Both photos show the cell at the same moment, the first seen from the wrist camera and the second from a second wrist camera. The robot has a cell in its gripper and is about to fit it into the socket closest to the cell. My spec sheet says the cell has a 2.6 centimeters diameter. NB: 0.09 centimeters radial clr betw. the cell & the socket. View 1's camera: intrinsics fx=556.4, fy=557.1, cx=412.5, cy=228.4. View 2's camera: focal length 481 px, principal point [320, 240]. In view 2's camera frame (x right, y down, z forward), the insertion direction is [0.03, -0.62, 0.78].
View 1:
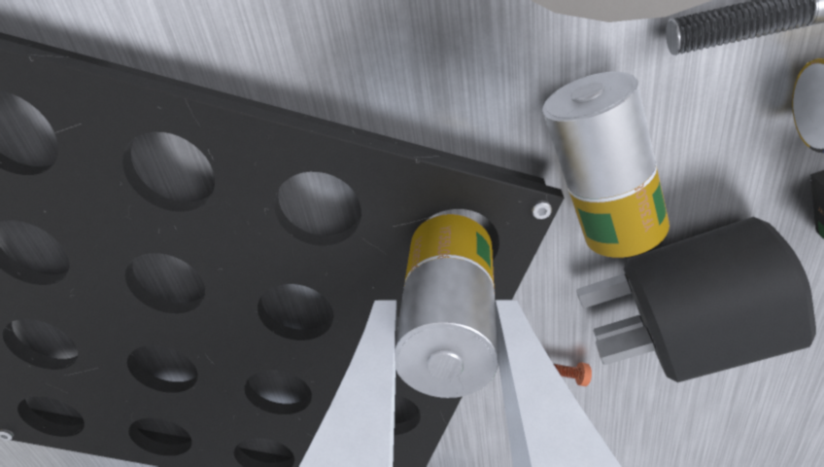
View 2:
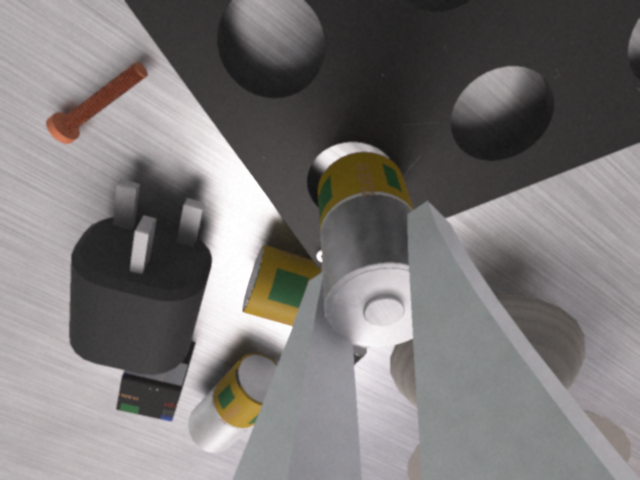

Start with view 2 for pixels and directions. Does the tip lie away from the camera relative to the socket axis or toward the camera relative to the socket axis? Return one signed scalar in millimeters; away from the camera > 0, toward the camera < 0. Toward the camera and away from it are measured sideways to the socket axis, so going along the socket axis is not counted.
0
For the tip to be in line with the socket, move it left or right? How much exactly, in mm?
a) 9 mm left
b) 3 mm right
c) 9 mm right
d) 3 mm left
d
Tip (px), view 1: [451, 247]
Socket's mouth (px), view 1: [457, 244]
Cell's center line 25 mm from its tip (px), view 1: [448, 297]
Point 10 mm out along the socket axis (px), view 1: [458, 263]
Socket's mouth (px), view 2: [351, 183]
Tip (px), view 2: [360, 189]
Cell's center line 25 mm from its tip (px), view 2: [370, 239]
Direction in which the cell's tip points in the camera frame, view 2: [-0.03, -0.61, 0.79]
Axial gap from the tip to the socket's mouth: 4 mm
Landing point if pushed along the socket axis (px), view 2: [360, 182]
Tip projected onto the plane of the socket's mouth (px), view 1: [450, 240]
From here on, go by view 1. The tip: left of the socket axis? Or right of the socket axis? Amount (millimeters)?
2 mm left
